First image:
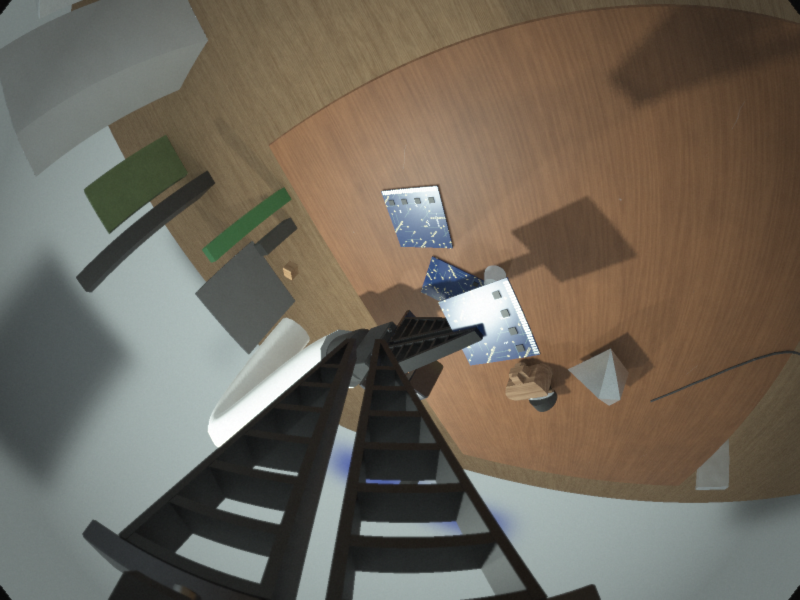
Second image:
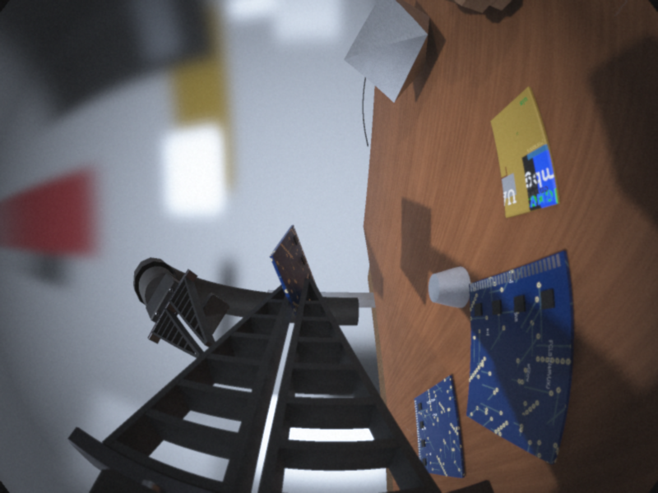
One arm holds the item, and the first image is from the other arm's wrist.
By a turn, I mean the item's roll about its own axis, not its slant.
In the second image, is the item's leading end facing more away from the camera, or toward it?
away
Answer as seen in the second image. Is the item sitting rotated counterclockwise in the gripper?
yes
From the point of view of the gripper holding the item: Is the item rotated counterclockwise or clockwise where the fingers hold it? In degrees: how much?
19° counterclockwise
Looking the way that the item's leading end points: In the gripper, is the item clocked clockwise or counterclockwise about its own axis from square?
counterclockwise
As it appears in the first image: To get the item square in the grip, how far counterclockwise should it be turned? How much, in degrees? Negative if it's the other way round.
19
